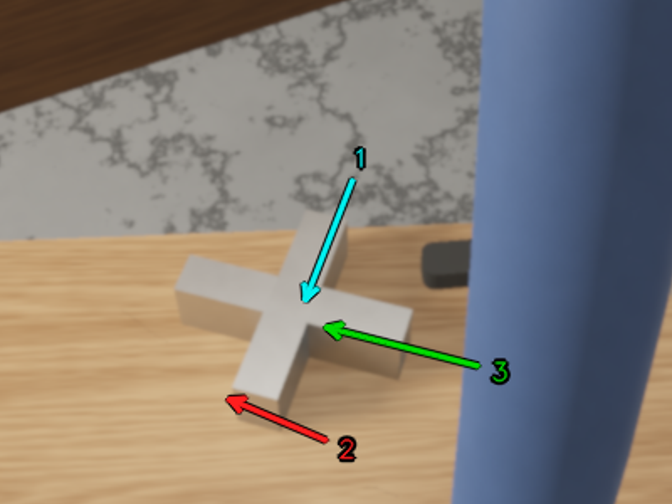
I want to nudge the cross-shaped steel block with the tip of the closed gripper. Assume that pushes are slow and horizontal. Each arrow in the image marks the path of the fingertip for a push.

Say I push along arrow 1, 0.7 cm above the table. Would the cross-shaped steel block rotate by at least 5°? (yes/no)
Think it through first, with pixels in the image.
The push goes from (352, 180) to (305, 299).
In the image, it goes mostly down.
The center of mass is at (293, 317). Projected to the push's height, it's at (294, 327).
The push's line passes through the center of mass.
Pushing down, through the center of mass, slides it with almost no turn.
Answer: no
